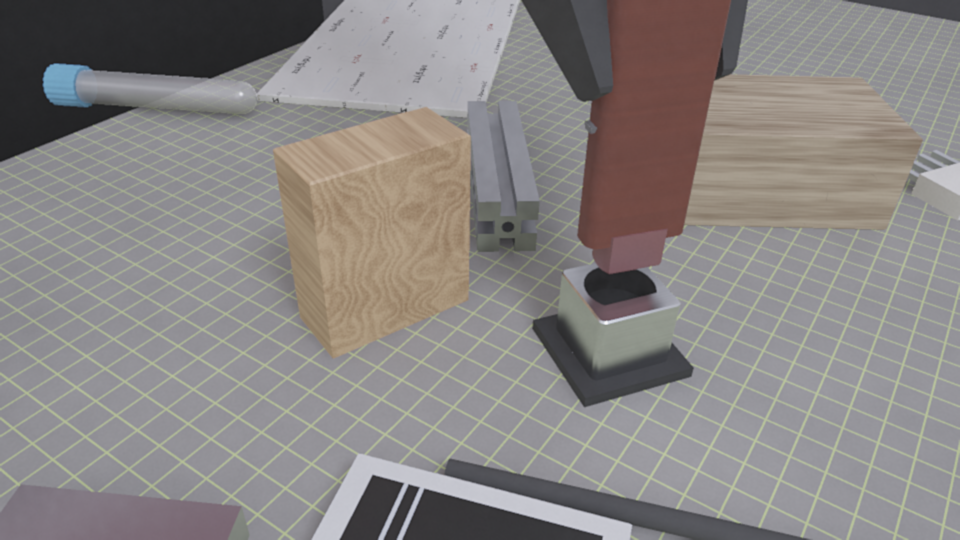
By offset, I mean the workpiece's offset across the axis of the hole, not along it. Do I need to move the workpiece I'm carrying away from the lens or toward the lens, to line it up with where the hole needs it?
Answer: I need to move it toward the lens.
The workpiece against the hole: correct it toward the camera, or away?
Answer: toward the camera
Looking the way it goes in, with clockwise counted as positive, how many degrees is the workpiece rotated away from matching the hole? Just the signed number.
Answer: +5
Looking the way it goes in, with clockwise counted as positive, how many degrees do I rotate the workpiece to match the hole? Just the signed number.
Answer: -5
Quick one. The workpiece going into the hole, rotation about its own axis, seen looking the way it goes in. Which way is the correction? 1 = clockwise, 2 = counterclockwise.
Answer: 2
